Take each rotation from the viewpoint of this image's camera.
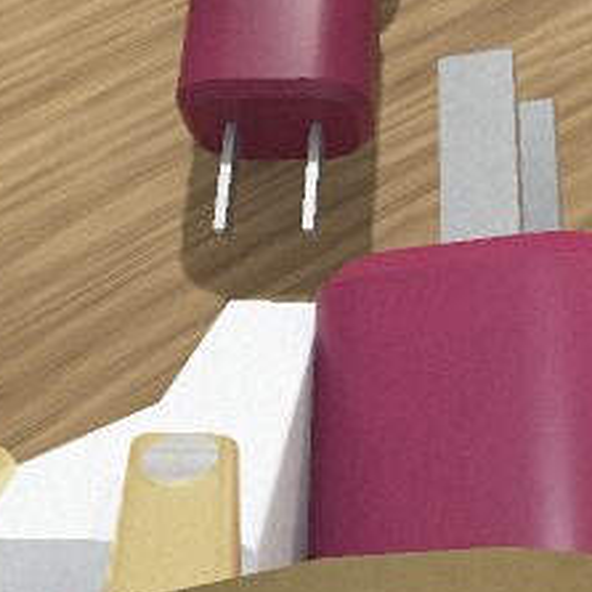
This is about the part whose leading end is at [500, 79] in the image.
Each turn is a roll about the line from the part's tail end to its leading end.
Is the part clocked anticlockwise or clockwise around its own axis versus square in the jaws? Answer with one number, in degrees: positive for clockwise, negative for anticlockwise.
-17
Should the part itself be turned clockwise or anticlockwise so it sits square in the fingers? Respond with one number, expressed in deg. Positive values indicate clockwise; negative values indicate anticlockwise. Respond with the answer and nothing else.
+17
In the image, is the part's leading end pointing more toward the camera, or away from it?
Away
